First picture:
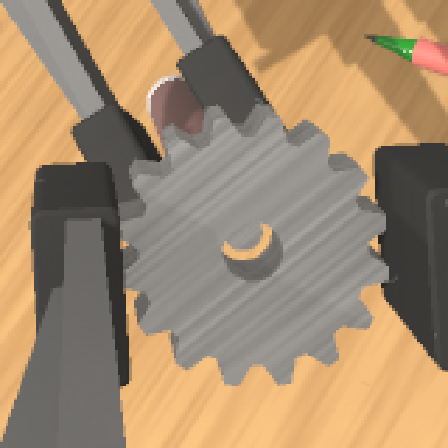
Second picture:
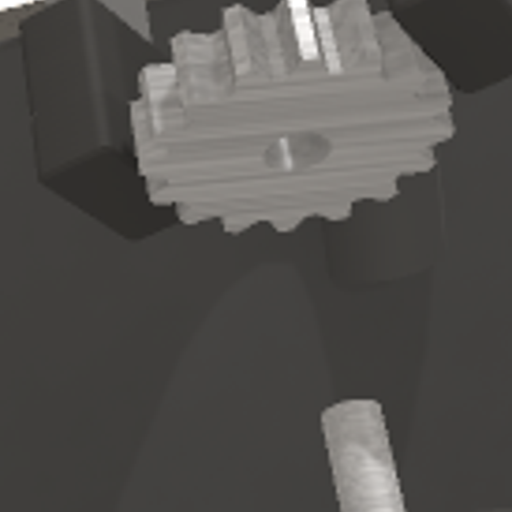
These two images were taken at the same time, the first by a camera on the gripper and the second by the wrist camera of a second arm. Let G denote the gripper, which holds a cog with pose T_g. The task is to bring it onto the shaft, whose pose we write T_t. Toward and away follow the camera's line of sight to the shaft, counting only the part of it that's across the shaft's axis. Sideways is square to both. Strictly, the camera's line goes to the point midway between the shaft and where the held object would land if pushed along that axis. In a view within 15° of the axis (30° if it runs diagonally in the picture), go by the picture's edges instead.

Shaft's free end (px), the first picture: x=242, y=231
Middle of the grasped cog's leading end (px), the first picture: x=242, y=232
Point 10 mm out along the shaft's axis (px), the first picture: x=253, y=251
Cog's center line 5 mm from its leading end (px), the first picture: x=248, y=243
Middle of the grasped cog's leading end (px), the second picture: x=297, y=152
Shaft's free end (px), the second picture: x=350, y=412
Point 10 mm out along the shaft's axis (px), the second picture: x=331, y=324
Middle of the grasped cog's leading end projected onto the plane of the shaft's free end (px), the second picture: x=348, y=379
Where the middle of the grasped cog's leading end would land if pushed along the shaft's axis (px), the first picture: x=216, y=181
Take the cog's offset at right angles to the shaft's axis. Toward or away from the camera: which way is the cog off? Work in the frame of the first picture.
Toward the camera
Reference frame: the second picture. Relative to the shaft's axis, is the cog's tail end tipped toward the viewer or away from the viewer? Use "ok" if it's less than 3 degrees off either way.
ok
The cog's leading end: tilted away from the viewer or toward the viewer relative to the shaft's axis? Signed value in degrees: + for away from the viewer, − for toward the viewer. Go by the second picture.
0
